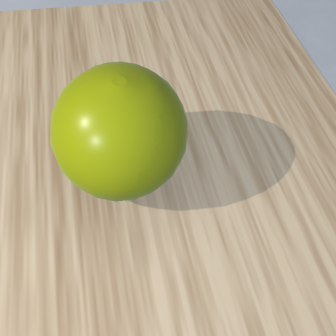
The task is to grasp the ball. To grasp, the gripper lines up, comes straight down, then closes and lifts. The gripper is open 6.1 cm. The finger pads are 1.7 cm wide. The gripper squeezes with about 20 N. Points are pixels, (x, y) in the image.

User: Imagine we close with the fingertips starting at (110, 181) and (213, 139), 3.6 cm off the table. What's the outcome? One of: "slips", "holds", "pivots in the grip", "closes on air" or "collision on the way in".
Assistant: collision on the way in
